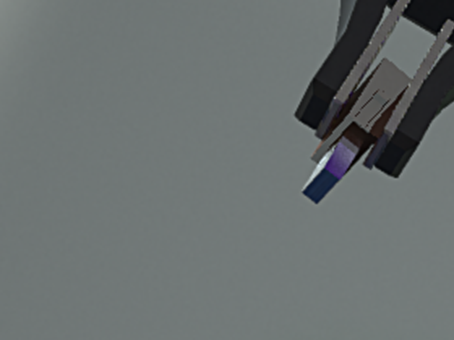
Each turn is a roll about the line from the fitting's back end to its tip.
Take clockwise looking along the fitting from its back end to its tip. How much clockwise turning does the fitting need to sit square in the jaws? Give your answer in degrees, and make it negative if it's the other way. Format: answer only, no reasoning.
9
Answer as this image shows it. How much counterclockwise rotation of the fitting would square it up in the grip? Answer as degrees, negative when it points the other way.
9
